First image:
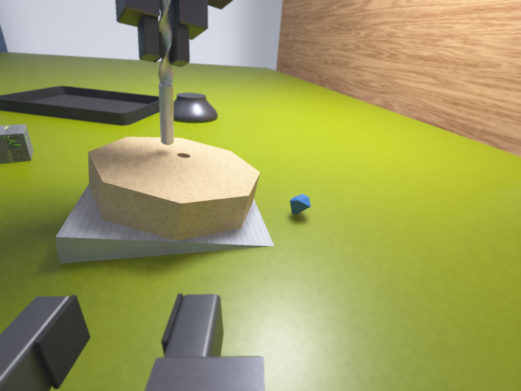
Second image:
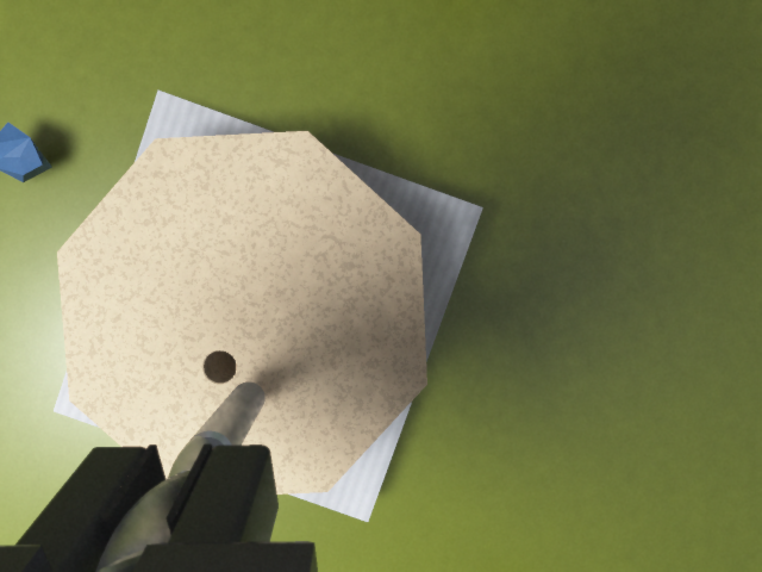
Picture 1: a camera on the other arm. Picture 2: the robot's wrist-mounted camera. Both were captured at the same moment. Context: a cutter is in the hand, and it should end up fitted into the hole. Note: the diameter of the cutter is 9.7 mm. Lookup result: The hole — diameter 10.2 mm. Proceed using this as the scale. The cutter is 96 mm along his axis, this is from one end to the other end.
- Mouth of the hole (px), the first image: (183, 155)
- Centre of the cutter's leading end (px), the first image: (167, 143)
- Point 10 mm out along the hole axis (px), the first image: (185, 142)
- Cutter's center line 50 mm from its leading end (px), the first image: (165, 73)
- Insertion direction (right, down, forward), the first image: [-0.22, 0.88, 0.42]
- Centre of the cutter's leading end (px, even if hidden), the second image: (248, 397)
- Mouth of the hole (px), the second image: (219, 367)
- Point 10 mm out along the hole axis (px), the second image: (207, 374)
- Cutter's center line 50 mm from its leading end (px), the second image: (197, 470)
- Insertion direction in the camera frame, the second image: [0.01, -0.05, 1.00]
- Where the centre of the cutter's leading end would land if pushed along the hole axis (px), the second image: (255, 391)
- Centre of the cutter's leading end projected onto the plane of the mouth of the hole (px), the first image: (166, 151)

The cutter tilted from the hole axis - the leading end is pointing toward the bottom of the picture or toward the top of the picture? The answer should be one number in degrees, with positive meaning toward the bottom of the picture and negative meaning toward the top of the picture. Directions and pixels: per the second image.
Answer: 0

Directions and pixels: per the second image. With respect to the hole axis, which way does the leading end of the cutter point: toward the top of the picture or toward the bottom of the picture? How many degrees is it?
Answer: 0 deg

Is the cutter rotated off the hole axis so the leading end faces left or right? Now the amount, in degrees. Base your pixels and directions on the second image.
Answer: Left, 6 deg

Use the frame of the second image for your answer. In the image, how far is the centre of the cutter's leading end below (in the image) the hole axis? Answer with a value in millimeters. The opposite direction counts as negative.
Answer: 8
